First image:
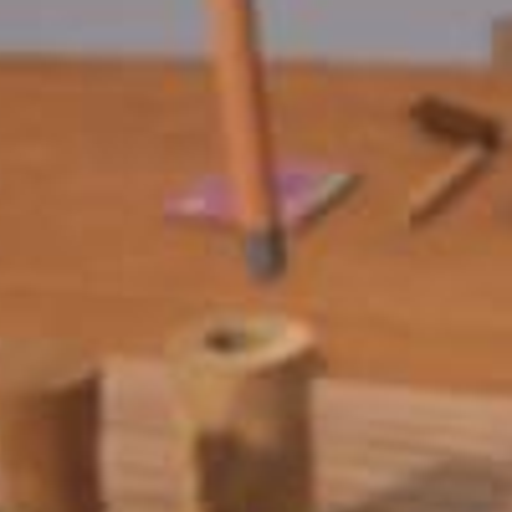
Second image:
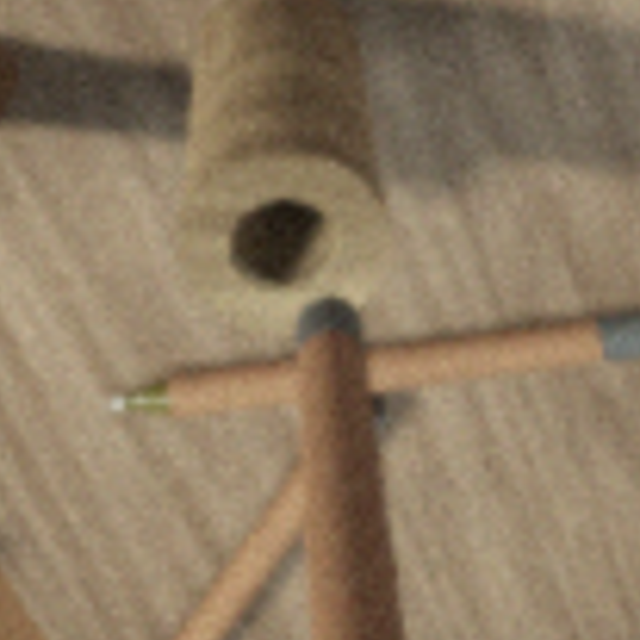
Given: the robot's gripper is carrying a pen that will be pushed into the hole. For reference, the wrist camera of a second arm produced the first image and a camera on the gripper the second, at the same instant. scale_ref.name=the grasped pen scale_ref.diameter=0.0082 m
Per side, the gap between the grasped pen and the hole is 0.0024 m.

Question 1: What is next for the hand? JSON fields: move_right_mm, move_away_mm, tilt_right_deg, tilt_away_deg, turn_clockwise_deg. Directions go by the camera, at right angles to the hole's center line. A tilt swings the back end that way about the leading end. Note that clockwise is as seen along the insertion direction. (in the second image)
{"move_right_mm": -4.8, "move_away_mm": -3.9, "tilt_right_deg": 0, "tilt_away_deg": 7, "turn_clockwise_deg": 0}
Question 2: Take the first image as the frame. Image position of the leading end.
(267, 275)
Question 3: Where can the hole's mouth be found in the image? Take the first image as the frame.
(239, 337)
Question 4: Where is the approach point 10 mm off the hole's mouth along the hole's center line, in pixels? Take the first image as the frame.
(236, 289)
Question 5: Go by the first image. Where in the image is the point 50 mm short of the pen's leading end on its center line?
(233, 16)
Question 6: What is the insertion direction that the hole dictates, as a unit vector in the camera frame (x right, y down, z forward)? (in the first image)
[0.00, 0.94, 0.35]
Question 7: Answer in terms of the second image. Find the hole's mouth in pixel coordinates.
(285, 246)
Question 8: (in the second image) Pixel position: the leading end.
(328, 322)
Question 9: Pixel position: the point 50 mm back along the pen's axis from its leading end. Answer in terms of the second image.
(352, 576)
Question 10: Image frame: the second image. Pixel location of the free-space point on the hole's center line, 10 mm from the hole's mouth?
(287, 288)
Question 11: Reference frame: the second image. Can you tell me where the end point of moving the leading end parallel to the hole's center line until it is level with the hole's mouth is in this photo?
(324, 269)
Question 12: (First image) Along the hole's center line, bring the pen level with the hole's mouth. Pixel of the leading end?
(270, 333)
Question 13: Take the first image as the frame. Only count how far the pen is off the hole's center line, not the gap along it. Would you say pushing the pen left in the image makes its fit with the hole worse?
No
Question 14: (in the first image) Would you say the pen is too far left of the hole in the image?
No
